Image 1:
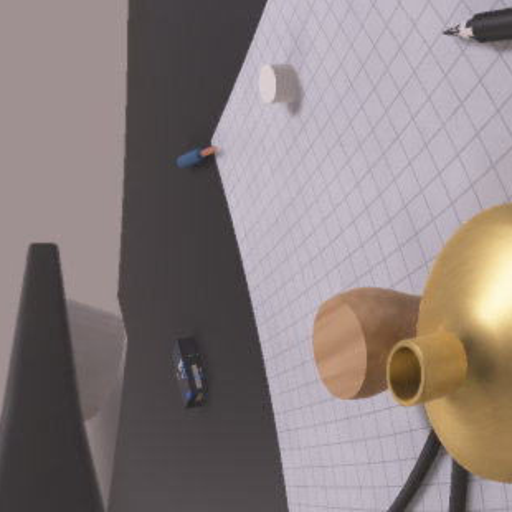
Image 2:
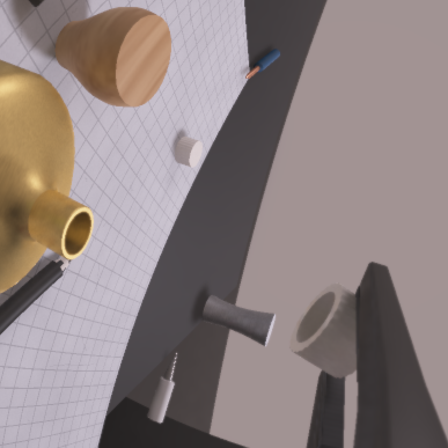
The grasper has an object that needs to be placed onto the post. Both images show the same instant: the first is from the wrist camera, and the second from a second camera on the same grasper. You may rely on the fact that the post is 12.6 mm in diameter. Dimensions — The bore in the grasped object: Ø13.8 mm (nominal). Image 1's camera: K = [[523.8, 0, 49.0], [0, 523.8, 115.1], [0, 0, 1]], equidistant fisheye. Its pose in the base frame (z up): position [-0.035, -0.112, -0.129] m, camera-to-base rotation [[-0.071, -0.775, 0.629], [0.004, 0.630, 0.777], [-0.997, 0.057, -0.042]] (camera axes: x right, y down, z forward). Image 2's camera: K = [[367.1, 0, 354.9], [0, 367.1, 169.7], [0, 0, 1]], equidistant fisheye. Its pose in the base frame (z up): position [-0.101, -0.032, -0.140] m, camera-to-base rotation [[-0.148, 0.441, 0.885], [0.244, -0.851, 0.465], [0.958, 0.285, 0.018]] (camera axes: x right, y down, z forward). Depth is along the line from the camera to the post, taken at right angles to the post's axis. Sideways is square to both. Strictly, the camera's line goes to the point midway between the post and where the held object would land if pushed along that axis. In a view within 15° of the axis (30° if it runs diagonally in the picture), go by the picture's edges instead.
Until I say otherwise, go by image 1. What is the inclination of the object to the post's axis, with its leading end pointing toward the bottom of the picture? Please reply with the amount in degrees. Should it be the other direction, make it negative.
15
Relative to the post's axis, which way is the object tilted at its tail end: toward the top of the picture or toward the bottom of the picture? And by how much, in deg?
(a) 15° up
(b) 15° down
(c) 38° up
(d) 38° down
a
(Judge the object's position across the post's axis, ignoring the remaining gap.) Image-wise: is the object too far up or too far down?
Too far up
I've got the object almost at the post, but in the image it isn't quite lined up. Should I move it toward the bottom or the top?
bottom
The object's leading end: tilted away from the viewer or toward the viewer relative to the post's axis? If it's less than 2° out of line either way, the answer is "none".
away
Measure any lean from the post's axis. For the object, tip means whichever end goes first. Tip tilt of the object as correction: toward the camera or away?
As correction, the tip should be tilted 15° toward the camera.
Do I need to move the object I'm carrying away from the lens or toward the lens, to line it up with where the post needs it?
I need to move it toward the lens.
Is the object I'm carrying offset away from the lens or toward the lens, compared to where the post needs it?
It's offset away from the lens.
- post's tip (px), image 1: [404, 373]
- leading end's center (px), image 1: [99, 367]
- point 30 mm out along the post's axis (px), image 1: [256, 399]
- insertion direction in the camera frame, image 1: [1.00, 0.02, -0.02]
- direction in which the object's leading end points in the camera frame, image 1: [0.93, 0.37, 0.06]
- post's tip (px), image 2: [78, 233]
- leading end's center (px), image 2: [315, 316]
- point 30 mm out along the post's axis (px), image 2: [197, 288]
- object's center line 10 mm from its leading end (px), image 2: [349, 339]
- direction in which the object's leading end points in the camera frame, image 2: [-0.75, -0.64, -0.16]
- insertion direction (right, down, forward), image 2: [-0.94, -0.33, -0.10]
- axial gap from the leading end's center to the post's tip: 55.1 mm
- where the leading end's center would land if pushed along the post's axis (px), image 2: [96, 231]
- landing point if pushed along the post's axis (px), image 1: [389, 340]
